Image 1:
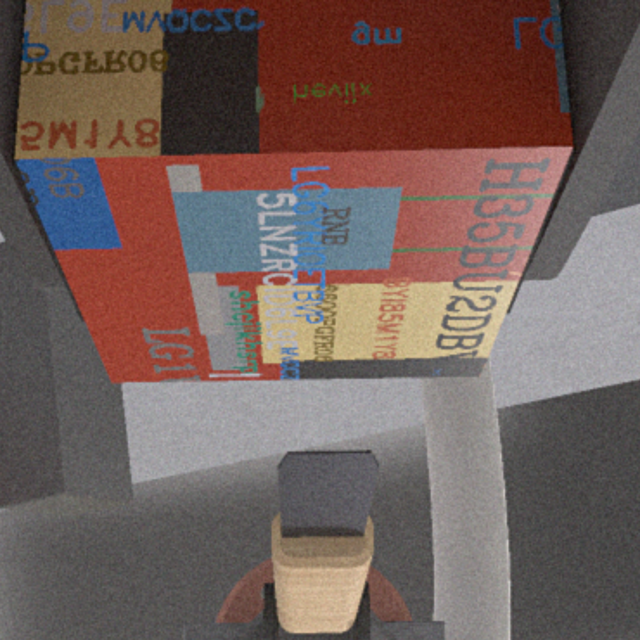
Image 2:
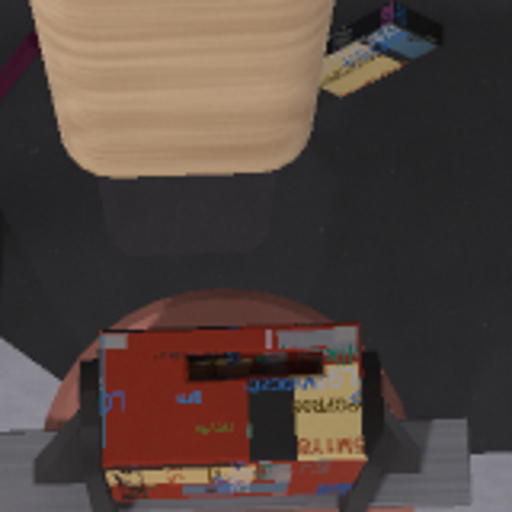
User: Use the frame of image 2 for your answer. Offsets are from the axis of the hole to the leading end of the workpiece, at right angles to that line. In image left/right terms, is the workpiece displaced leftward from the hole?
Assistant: Yes
